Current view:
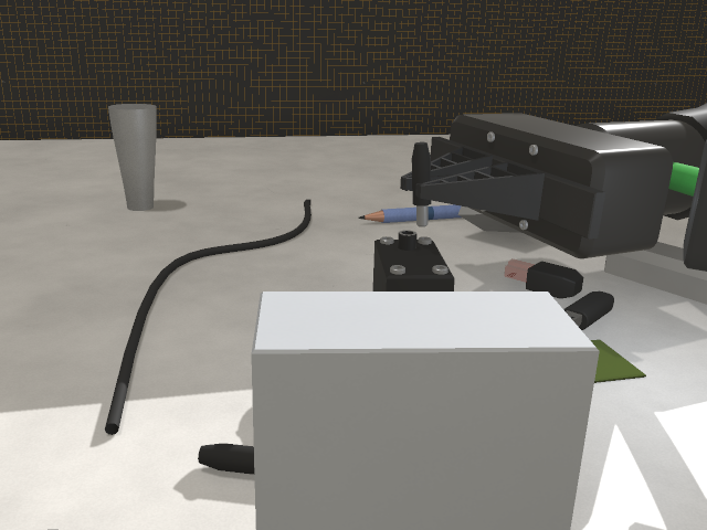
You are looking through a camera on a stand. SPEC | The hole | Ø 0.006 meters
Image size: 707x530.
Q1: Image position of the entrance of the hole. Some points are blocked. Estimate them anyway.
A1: x=407, y=232
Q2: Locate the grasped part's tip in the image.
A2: x=422, y=226
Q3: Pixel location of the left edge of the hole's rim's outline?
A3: x=401, y=232
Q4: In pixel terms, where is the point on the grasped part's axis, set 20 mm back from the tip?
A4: x=421, y=185
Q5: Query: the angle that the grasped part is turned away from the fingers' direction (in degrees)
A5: 94
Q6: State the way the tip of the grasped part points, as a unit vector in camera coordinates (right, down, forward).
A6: [0.05, 0.95, 0.32]
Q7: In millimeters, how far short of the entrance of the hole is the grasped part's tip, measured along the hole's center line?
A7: 3.1 mm
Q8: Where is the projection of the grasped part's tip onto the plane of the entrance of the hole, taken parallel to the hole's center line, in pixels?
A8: x=421, y=232
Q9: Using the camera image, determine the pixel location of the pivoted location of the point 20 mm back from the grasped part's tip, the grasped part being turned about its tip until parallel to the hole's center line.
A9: x=424, y=185
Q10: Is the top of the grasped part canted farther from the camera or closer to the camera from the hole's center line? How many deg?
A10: 1 deg farther
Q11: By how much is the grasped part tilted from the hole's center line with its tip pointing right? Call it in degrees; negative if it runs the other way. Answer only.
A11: 4
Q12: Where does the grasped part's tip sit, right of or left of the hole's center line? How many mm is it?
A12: 6.8 mm right
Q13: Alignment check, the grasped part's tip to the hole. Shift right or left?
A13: left
